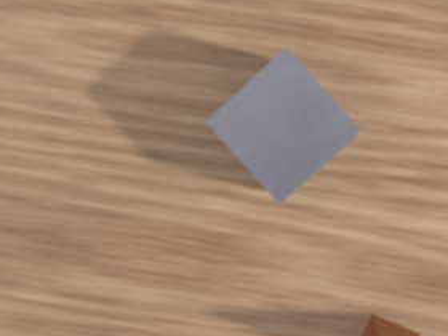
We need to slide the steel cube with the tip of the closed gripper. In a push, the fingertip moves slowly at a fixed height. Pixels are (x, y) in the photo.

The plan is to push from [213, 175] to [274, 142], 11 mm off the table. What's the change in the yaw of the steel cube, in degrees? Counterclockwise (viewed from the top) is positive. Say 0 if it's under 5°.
0

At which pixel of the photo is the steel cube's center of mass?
[288, 129]
